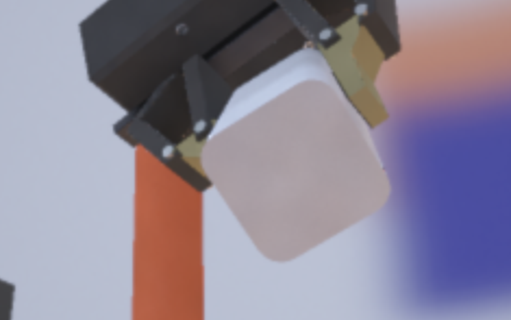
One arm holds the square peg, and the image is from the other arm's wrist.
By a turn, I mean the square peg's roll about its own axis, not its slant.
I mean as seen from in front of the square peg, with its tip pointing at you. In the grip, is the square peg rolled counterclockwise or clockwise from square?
clockwise
